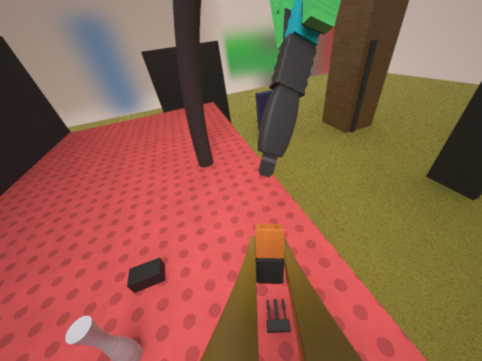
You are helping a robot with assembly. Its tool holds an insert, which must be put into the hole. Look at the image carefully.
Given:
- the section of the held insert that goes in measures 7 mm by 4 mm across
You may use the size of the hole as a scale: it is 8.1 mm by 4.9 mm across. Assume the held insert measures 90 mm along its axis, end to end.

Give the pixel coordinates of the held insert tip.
(263, 176)
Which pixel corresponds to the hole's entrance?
(269, 226)
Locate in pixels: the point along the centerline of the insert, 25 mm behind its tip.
(277, 125)
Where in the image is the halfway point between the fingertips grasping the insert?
(303, 39)
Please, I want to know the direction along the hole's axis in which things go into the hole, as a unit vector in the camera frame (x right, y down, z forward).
[-0.01, 1.00, 0.03]
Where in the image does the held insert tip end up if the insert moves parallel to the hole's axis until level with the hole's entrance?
(263, 220)
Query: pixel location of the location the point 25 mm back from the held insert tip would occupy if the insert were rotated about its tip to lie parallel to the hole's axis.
(264, 123)
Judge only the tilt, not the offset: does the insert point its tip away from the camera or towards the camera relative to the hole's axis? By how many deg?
2° towards
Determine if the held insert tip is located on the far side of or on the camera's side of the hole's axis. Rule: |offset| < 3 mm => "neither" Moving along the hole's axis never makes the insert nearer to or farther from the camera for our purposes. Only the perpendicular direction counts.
Far side
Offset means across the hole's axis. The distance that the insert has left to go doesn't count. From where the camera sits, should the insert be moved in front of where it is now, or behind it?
in front
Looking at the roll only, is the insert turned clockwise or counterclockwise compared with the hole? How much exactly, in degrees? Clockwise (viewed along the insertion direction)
Unclear from this view: somewhere between 3° clockwise and 29° counterclockwise. A closer look or another angle would help.
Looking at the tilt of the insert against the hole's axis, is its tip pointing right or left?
Left
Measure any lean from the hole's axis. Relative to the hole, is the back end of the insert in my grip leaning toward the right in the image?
Yes
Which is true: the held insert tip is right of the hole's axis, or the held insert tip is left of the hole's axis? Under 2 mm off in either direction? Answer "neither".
Left
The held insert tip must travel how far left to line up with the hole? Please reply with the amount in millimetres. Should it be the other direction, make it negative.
-2.7
